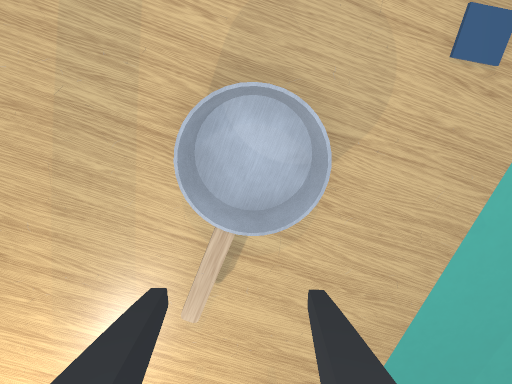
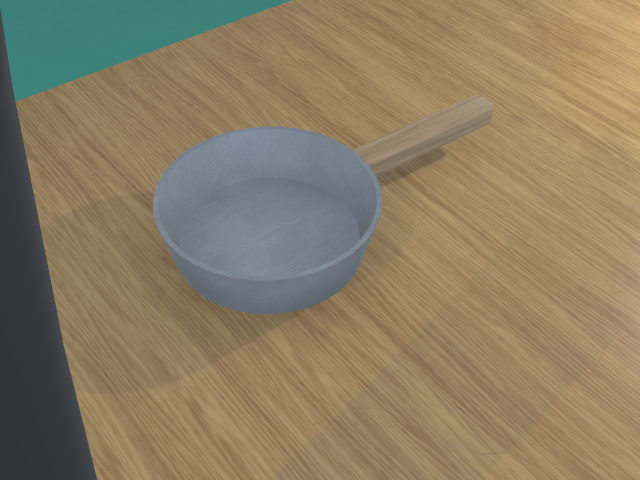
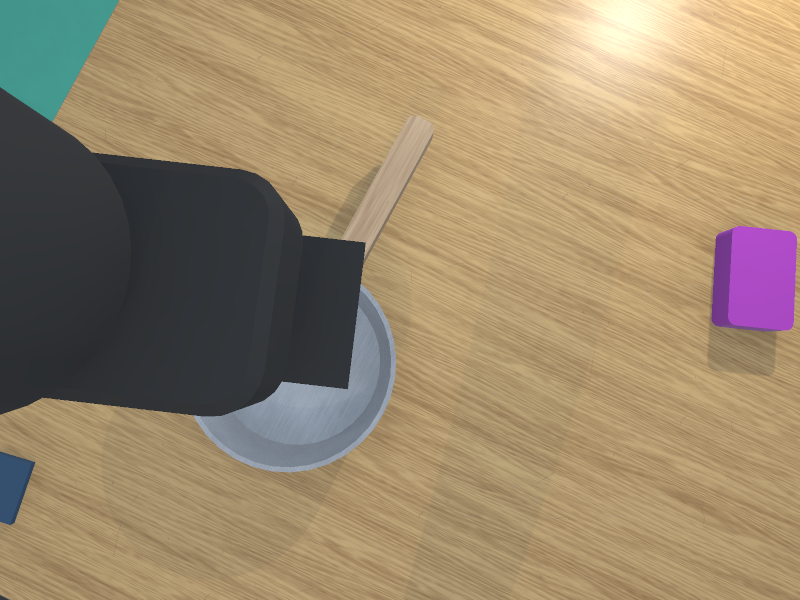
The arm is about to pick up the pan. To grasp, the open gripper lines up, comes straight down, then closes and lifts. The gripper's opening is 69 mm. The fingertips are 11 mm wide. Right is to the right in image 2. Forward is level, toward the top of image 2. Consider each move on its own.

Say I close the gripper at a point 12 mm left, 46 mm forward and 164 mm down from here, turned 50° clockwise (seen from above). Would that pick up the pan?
No.

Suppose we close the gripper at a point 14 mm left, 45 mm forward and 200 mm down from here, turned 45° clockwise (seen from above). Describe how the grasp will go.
It swings in the fingers, since they grip too far from its center of mass.

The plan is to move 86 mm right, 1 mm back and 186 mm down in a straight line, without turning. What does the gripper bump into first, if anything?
The pan

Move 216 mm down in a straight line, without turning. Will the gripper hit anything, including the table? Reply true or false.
true
